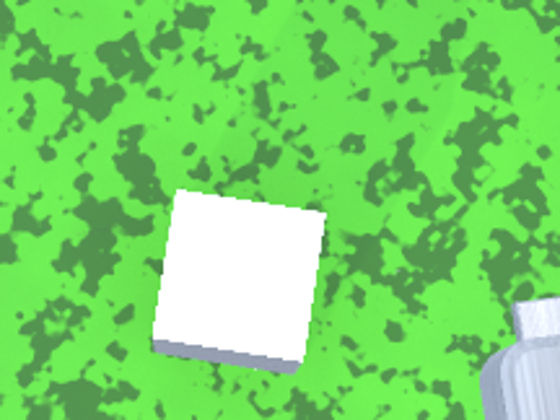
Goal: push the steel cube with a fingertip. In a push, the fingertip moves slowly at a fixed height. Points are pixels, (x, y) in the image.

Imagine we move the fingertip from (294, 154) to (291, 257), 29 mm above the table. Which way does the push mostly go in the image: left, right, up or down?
down

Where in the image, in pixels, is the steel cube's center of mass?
(237, 285)

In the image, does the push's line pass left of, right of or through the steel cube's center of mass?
Right of it

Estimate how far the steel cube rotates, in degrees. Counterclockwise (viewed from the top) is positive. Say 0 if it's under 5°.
-35
